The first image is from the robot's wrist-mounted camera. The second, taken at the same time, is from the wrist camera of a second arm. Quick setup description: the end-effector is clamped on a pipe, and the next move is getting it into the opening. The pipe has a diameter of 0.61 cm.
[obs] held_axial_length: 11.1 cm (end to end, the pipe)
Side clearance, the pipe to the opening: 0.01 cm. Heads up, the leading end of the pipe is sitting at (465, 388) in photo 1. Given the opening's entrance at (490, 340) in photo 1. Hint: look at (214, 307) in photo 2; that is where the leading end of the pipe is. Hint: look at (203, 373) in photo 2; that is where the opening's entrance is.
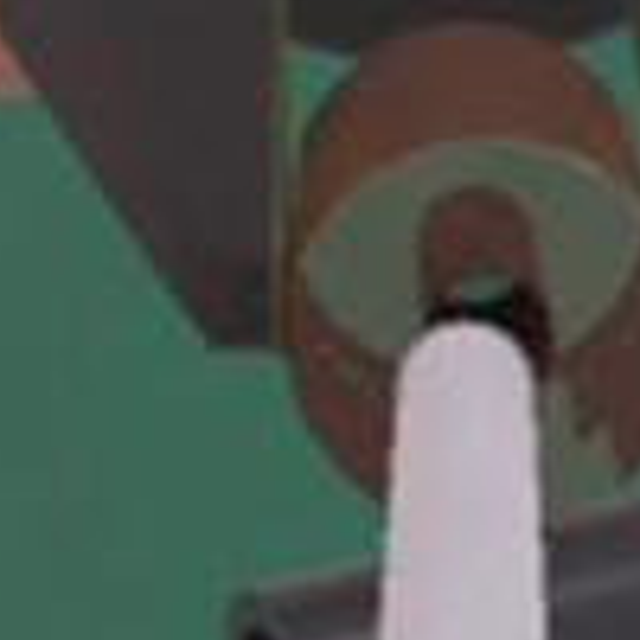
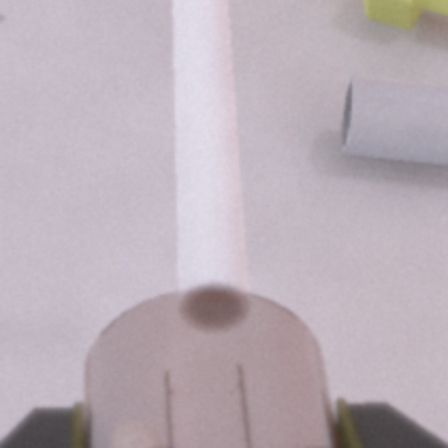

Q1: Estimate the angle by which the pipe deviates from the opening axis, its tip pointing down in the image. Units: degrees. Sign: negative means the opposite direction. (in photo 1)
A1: +2
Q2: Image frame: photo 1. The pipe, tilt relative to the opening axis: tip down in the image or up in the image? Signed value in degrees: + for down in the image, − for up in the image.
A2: +2
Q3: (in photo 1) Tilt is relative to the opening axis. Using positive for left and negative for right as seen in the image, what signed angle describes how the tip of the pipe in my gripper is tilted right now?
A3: -2°
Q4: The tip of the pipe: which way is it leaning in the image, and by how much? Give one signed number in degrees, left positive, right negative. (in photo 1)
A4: -2°
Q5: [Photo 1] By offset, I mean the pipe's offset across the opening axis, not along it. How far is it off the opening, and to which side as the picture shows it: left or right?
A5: 1.5 mm to the left
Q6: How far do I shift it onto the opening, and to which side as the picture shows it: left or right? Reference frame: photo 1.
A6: 1.5 mm to the right
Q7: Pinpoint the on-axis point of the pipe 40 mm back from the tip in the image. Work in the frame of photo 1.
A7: (462, 620)
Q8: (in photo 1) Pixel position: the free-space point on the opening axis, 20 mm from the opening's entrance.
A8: (507, 451)
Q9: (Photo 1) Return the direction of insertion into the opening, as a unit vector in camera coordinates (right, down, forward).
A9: [0.06, -0.22, 0.97]
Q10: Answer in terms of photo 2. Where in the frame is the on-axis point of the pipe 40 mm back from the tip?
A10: (202, 40)
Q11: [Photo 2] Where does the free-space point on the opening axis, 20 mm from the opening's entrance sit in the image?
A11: (189, 217)
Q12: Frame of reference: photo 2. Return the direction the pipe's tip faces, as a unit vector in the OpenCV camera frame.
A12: [-0.03, 0.62, -0.79]
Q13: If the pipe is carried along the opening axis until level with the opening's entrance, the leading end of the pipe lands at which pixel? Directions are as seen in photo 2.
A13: (221, 375)
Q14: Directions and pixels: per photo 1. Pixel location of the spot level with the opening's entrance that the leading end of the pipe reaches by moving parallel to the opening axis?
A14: (459, 345)
